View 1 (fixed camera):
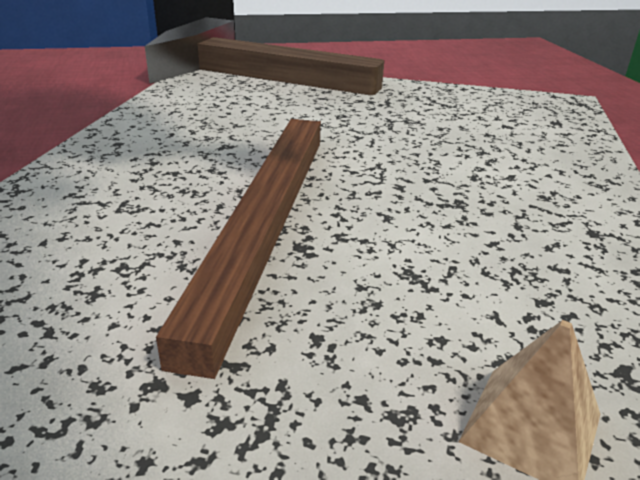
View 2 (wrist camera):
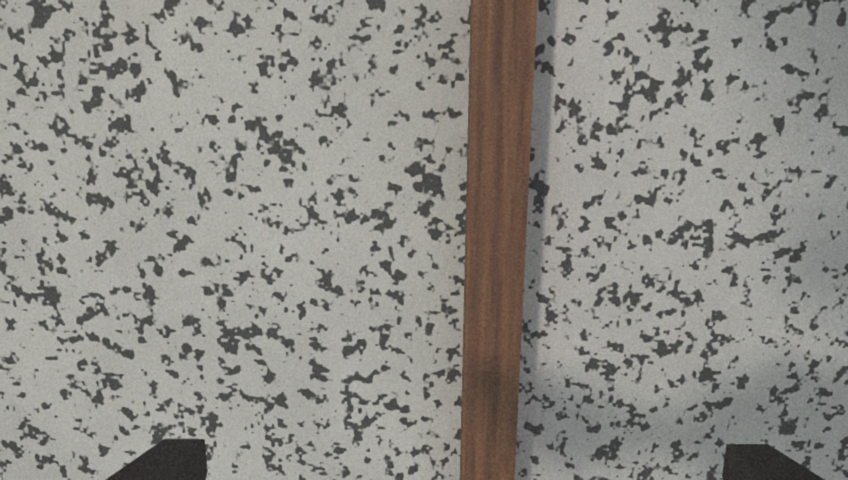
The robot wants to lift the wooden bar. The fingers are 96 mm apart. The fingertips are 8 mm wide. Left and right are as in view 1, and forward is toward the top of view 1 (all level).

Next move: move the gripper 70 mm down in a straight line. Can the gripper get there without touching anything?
Yes
